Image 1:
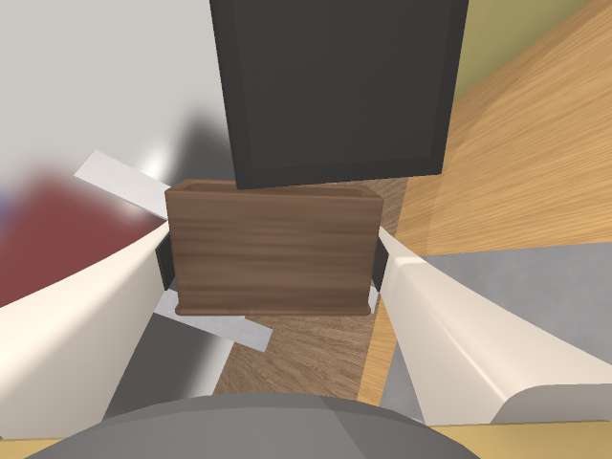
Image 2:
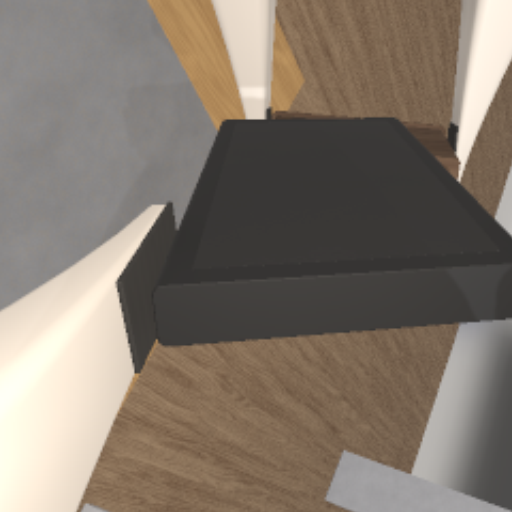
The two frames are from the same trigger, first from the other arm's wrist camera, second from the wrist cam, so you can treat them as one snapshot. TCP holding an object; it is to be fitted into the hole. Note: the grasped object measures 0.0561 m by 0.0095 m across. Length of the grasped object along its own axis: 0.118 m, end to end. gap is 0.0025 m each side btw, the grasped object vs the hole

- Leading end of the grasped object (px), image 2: (312, 133)
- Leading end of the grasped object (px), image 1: (339, 178)
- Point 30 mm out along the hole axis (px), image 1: (280, 90)
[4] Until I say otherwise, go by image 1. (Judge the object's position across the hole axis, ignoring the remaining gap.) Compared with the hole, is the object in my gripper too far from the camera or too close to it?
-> It's too close to the camera.
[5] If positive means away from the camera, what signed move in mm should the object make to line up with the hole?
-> +16 mm
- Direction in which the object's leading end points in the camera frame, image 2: [-0.20, -0.33, 0.92]
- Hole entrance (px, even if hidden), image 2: (361, 180)
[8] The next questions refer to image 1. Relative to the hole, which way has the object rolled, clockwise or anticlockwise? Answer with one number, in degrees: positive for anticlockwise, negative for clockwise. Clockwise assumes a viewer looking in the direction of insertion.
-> 5
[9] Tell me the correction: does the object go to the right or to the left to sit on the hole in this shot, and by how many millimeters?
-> To the left, 19 millimeters
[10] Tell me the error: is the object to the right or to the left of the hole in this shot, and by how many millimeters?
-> To the right, 19 millimeters
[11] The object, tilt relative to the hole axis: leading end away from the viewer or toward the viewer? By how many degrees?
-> 3° away
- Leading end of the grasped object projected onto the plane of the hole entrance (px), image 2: (313, 127)
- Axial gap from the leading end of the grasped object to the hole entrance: 7 mm
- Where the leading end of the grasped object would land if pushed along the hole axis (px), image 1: (337, 202)
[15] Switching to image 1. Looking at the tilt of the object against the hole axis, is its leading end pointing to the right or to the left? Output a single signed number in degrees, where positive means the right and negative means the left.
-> 5
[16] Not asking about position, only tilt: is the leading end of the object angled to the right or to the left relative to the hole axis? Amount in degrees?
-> 5° right
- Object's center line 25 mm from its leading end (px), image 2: (317, 151)
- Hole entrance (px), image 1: (278, 187)
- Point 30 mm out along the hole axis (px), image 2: (364, 213)
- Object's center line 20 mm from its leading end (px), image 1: (340, 98)
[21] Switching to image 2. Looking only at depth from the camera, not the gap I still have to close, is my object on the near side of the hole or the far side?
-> It's on the near side.
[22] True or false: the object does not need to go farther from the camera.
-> False
